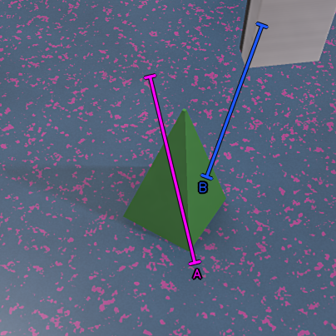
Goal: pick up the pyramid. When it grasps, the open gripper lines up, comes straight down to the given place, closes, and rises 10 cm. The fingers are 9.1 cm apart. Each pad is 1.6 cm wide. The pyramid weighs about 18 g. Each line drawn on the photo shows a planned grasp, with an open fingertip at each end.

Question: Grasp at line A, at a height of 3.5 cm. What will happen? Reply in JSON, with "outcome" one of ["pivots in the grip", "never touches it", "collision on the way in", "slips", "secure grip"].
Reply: {"outcome": "secure grip"}
